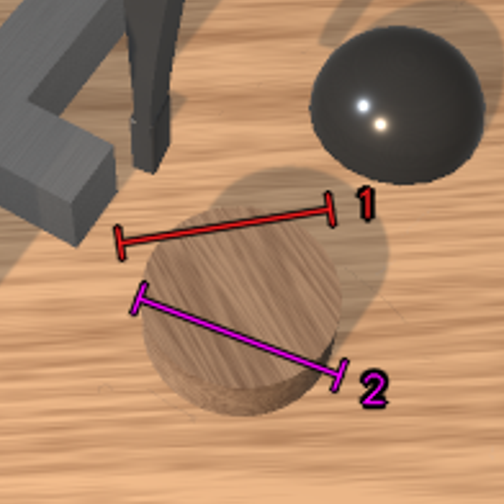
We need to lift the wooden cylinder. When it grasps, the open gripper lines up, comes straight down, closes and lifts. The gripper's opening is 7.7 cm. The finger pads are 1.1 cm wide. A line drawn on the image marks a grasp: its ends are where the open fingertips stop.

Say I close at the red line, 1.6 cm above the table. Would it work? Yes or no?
No
